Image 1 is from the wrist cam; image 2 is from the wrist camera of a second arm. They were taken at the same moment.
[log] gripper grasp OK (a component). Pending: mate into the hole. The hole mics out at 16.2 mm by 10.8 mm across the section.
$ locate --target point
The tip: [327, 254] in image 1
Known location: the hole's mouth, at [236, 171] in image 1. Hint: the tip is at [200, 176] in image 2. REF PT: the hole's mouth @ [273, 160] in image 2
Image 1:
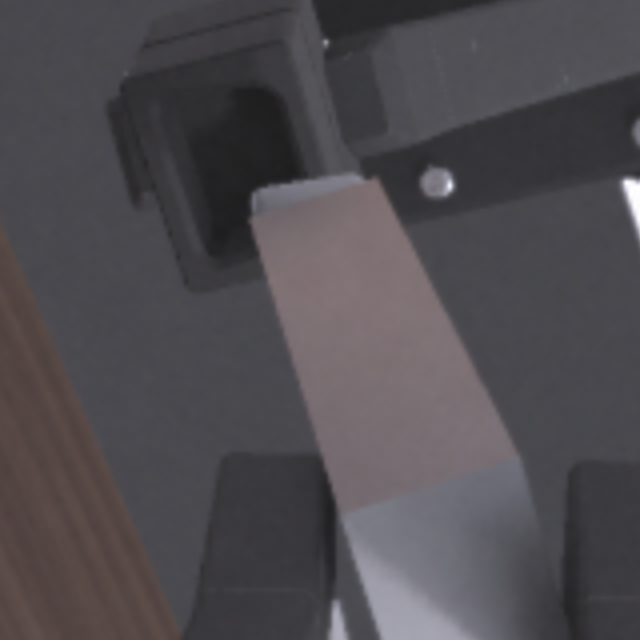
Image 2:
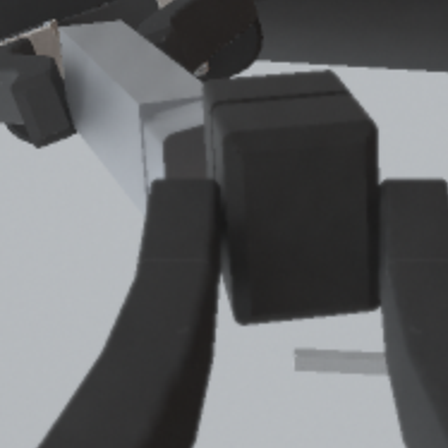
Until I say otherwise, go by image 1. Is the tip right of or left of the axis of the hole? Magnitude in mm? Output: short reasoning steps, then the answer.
Tip at [327, 254], hole at [236, 171]
Gap along the axis ≈ 13.0 mm
Pushed straight in, it lands at [336, 205]
Its miss has a component of 104.8 px right
Scale that way ≈ 10.94 px/mm
Offset = 104.8 / 10.94 = 9.6 mm
Answer: 9.6 mm right
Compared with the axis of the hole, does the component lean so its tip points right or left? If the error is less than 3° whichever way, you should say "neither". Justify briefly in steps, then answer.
Tip at [327, 254]
50 mm back along its center line: [420, 488]
If it were straight, that would be at [282, 519]
The difference has a component of 126.4 px right
At about 15.04 px/mm, that's 126.4 / 15.04 = 8.4 mm
Its rear end leans asin(8.4 / 50) = 10° that way, so its tip points left
Answer: left
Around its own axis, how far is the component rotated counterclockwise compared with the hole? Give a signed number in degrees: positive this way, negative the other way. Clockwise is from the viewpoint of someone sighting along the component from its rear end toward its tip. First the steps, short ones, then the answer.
Across its tip, its midline runs from [275, 271] to [380, 238]
Matched to the hole, that would run from [275, 271] to [380, 238]
So it's rolled about 0°
Answer: 0
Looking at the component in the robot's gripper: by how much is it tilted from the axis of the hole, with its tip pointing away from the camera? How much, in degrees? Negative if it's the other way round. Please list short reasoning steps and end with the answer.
Tip at [327, 254]
50 mm back along its center line: [420, 488]
If it were straight, that would be at [282, 519]
The difference has a component of 55.4 px closer to the camera
At about 13.44 px/mm, that's 55.4 / 13.44 = 4.1 mm
Its rear end leans asin(4.1 / 50) = 5° that way, so its tip points farther from the camera
Answer: 5
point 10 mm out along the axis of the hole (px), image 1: [225, 207]
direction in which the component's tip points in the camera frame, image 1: [-0.17, -0.40, 0.90]
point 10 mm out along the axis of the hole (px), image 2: [262, 137]
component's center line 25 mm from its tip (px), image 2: [153, 129]
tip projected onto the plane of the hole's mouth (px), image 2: [210, 209]
